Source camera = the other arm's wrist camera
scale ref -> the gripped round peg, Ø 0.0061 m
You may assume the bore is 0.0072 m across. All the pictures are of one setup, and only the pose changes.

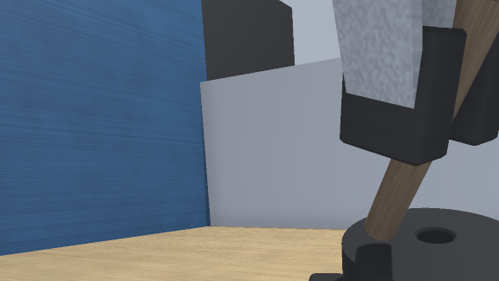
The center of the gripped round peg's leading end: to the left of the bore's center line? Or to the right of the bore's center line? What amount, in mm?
11 mm left
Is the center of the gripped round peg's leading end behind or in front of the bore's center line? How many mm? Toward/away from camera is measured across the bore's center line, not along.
5 mm in front

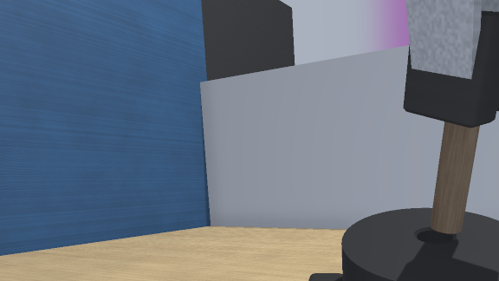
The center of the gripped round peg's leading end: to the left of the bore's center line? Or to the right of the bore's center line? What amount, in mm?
2 mm right
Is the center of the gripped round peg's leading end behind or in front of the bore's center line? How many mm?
1 mm in front

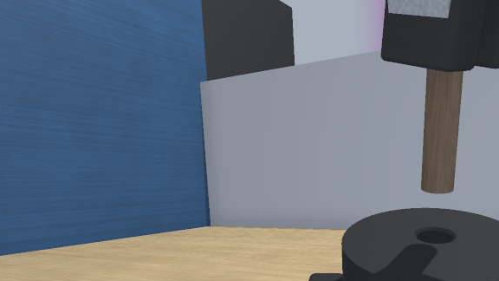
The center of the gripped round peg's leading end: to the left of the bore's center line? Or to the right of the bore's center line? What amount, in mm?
0 mm
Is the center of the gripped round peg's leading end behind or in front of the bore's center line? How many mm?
0 mm

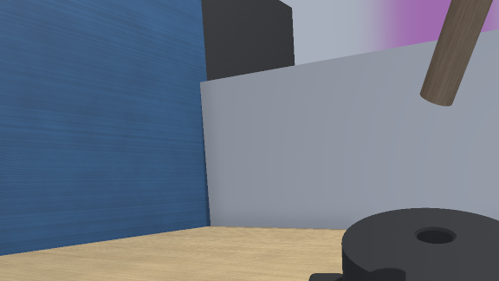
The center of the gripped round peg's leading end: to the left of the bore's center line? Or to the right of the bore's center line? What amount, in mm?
1 mm left
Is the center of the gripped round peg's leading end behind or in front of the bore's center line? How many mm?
2 mm behind

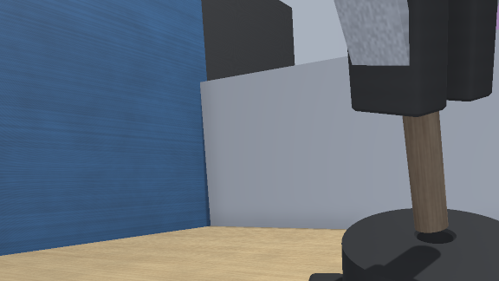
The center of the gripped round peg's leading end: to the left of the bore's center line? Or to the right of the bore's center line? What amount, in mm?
1 mm left
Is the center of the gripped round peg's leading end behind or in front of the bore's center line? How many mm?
5 mm in front

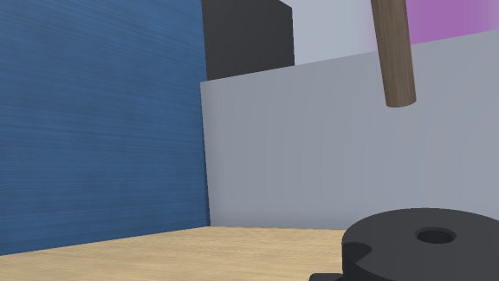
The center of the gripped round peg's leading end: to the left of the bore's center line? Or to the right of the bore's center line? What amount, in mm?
8 mm left
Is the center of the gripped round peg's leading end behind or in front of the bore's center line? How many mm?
10 mm behind

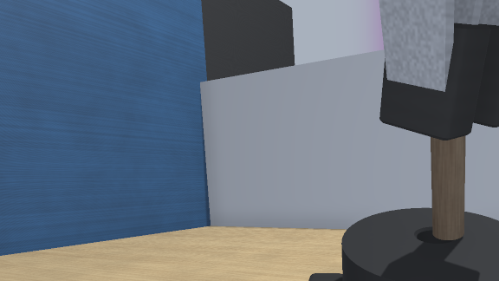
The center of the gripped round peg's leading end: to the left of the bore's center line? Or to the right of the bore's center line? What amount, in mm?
3 mm right

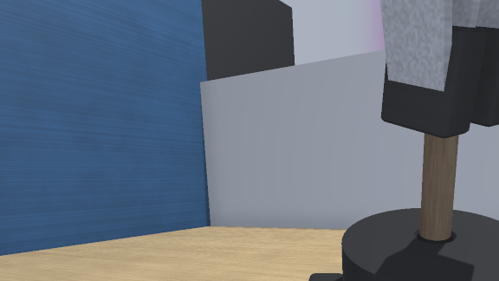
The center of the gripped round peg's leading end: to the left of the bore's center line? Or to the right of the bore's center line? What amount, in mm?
0 mm
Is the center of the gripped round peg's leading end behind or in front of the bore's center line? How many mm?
0 mm
